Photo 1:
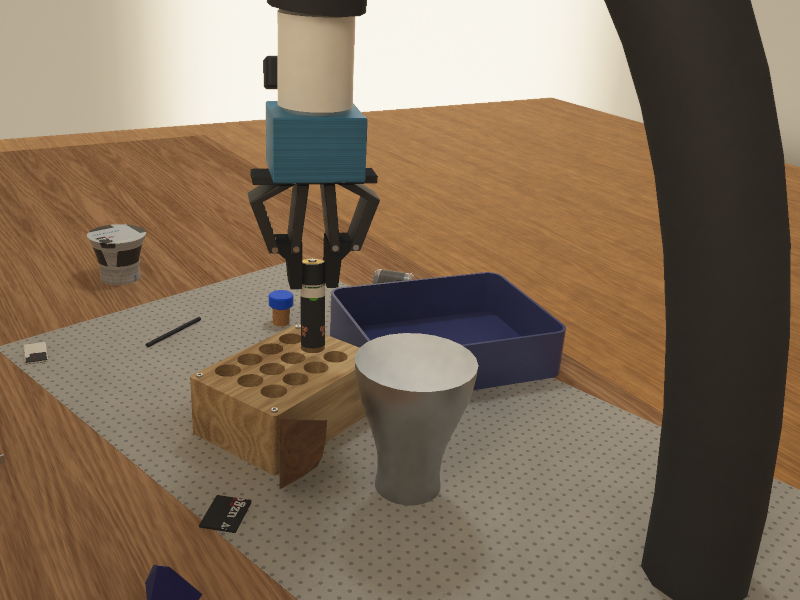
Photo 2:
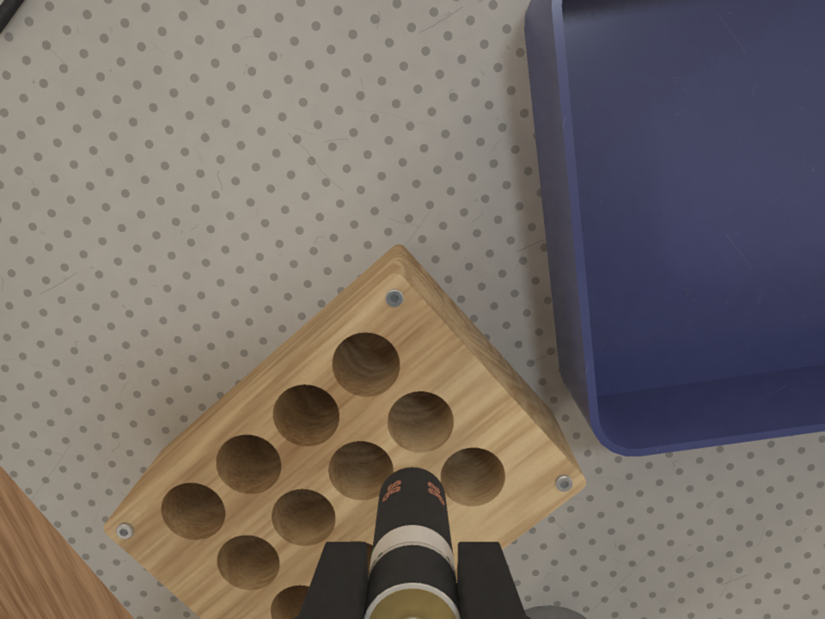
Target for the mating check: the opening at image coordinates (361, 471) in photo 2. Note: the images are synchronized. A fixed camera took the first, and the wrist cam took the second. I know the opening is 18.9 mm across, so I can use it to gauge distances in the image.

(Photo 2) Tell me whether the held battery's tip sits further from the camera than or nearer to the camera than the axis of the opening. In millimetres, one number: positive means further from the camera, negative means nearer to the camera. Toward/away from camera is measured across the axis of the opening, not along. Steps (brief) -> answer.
Photo 2: tip at (412, 499), opening at (361, 471)
Photo 1: tip at (313, 344), opening at (293, 358)
Let g be the gap along the axis, d the offset away from photo 2's camera, and s the offset to the right in photo 2
s ≈ 15.0 mm
In photo 2 it looks 5.5 mm out along the axis: 0.47 g + 0.88 d - 0.07 s = 5.5
In photo 1 it looks 9.9 mm out along the axis: 0.88 g - 0.47 d + 0.02 s = 9.9
Solving: g = 11.6 mm, d = 1.3 mm
Answer: 1.3
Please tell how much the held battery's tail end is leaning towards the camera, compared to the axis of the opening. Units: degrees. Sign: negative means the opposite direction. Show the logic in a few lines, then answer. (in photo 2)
If it were straight, the held battery would be seen about 30° from end-on
It's seen about 21° from end-on
Its tail end leans 30 - 21 = 9° nearer to the camera, so its tip points further from the camera
Answer: 9
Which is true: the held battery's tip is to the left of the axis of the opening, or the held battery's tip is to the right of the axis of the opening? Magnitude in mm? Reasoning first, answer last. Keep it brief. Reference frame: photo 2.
Tip at (412, 499), opening at (361, 471)
Gap along the axis ≈ 11.5 mm
Pushed straight in, it lands at (412, 478)
Its miss has a component of 51.7 px to the right
Scale that way ≈ 3.46 px/mm
Offset = 51.7 / 3.46 = 14.9 mm
Answer: 14.9 mm right
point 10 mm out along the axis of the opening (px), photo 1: (293, 346)
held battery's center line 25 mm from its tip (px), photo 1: (312, 313)
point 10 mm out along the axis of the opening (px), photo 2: (358, 488)
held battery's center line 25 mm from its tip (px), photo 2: (412, 537)
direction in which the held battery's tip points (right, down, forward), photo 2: [0.00, -0.10, 1.00]
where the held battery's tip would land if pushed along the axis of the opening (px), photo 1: (312, 358)
